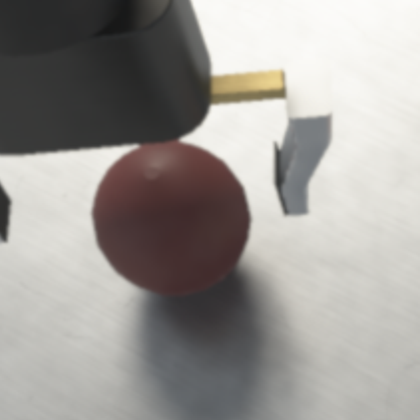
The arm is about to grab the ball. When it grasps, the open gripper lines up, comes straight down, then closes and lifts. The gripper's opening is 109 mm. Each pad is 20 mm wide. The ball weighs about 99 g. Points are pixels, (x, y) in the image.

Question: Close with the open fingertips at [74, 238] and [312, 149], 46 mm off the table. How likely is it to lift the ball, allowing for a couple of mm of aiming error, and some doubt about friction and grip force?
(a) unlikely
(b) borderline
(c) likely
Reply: b
